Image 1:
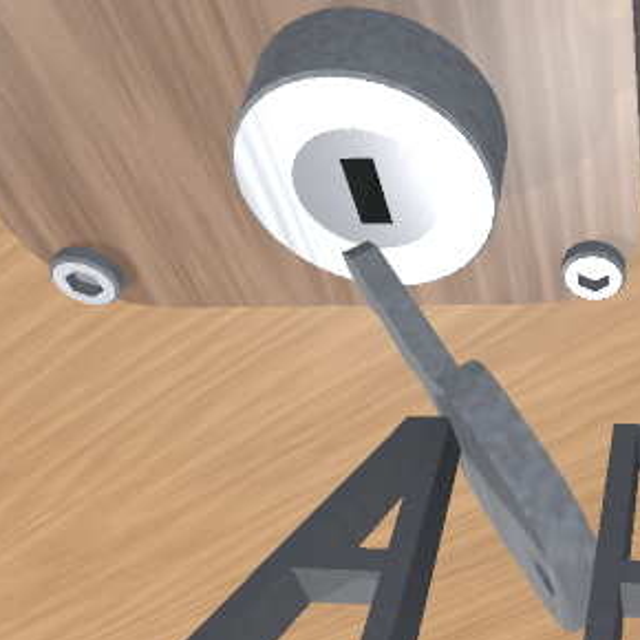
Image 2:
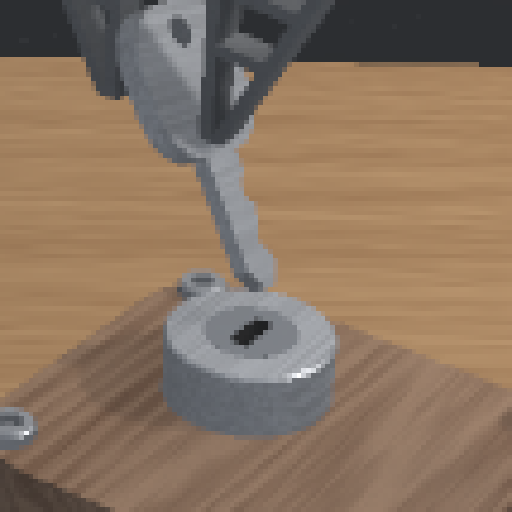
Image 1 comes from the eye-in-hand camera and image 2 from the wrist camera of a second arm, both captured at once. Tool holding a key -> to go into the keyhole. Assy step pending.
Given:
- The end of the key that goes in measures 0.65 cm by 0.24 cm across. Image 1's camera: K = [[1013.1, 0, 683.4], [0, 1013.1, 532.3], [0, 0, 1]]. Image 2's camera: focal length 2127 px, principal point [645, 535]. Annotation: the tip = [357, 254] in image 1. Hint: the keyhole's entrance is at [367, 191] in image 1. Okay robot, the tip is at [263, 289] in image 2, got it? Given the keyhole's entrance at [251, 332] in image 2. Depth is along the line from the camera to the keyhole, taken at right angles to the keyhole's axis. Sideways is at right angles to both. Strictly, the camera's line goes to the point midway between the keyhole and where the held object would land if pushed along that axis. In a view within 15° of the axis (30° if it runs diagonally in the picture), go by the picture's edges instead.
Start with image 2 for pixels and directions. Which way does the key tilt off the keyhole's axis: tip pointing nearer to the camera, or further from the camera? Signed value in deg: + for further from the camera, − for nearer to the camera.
-26
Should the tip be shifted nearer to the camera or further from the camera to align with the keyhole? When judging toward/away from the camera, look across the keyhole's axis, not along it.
nearer
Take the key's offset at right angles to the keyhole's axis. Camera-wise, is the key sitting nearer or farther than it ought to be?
farther
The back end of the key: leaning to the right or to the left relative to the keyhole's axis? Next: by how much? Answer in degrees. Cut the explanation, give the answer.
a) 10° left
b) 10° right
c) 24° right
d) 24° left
d
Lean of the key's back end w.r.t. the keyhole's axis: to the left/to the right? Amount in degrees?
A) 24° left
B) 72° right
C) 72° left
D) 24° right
A
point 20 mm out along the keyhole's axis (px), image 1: [324, 362]
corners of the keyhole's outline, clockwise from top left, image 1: [339, 158], [372, 157], [393, 223], [361, 223]
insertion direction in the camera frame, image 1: [-0.01, -0.84, 0.54]
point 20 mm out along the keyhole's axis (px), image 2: [260, 198]
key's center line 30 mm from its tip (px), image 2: [182, 66]
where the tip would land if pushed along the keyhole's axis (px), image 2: [260, 327]
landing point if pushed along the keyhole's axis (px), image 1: [368, 208]
